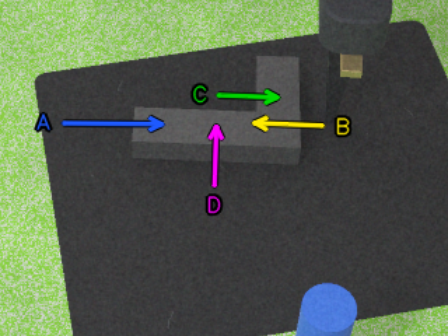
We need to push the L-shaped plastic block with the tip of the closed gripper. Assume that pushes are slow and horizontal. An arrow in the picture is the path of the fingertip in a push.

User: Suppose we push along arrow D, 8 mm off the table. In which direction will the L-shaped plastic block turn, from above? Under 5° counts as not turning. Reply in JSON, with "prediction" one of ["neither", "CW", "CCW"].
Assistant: {"prediction": "CW"}
